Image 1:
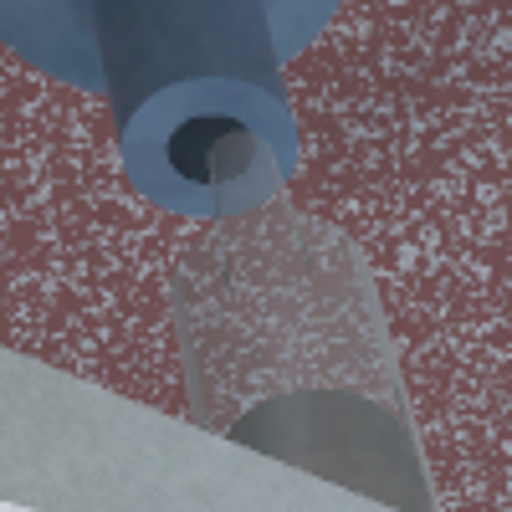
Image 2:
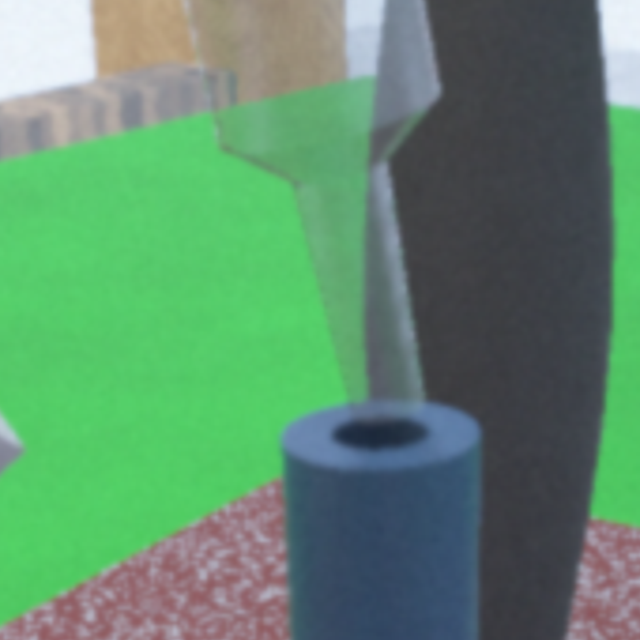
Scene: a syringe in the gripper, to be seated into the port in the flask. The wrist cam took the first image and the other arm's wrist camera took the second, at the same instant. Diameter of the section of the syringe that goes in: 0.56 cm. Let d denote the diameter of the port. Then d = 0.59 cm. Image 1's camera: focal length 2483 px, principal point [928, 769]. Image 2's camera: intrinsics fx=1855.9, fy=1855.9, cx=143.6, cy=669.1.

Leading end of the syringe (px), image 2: [388, 408]
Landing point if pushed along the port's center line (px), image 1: [238, 151]
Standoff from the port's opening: 0.9 mm
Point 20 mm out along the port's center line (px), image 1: [259, 345]

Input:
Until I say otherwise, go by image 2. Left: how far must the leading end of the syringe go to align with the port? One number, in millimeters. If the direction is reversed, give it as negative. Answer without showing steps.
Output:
0.5

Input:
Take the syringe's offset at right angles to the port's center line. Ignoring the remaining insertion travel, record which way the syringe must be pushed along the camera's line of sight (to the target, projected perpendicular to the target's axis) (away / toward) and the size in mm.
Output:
Toward, 1.8 mm
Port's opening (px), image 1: [211, 149]
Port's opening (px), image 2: [379, 433]
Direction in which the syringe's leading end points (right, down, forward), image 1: [-0.31, -0.66, 0.69]
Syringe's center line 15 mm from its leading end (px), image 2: [337, 167]
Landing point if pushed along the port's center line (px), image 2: [388, 422]
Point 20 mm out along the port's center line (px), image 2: [373, 93]
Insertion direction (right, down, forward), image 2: [0.07, 0.89, 0.46]
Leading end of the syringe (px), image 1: [240, 159]
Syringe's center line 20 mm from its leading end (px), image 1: [277, 313]

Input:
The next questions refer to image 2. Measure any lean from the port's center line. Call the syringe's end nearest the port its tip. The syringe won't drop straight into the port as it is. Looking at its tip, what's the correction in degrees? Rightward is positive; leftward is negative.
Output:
-10°

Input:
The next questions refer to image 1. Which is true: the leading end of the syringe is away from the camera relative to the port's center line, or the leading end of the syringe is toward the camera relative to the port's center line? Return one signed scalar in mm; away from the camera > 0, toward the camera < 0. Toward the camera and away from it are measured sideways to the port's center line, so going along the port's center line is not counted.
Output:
0.6
